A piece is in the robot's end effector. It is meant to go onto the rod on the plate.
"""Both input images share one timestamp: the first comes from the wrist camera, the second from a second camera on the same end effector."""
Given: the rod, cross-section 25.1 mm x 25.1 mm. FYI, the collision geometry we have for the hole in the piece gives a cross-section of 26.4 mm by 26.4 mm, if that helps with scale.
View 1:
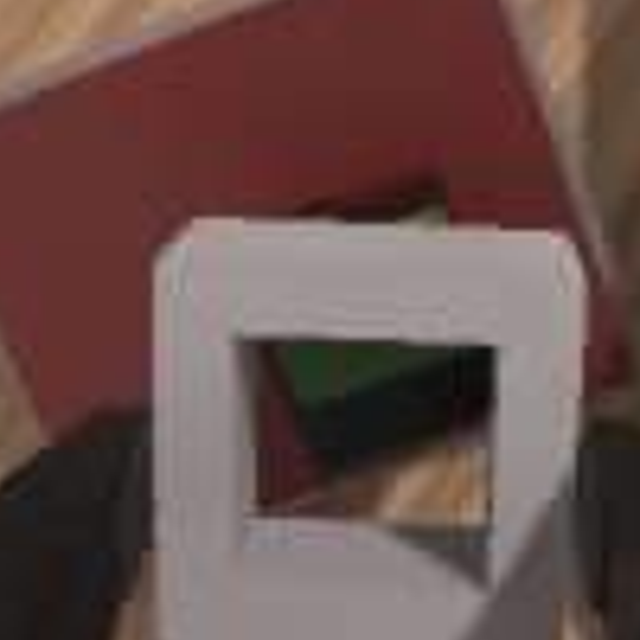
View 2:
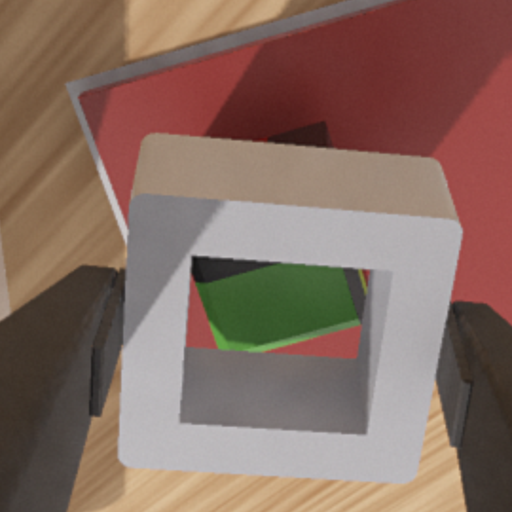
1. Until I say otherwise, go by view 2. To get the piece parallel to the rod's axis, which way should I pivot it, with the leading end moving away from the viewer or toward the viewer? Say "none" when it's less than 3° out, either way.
away

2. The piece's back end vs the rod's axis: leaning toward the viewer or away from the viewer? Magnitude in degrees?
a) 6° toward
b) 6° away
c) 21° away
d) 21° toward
b

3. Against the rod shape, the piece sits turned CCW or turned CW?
CW

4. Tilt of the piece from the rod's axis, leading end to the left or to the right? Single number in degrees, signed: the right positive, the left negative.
-2

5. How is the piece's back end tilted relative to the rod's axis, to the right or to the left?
right

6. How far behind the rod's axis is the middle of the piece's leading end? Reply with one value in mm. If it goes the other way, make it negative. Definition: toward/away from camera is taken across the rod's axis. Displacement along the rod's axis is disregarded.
-2.8
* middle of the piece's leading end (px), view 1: [373, 411]
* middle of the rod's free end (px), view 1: [379, 364]
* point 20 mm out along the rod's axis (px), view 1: [378, 432]
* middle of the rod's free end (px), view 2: [274, 277]
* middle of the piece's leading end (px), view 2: [280, 277]
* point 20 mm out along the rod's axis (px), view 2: [272, 330]
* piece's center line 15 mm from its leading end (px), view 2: [282, 329]
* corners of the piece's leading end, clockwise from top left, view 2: [141, 130], [443, 158], [400, 405], [129, 387]
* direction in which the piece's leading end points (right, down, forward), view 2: [-0.07, -0.50, 0.86]
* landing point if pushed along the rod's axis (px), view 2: [280, 260]
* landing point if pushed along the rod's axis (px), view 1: [373, 387]

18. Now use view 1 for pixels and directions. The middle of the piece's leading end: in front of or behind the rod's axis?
behind

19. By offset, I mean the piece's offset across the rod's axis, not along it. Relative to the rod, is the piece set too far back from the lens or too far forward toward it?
Too far back from the lens, 2.9 mm.
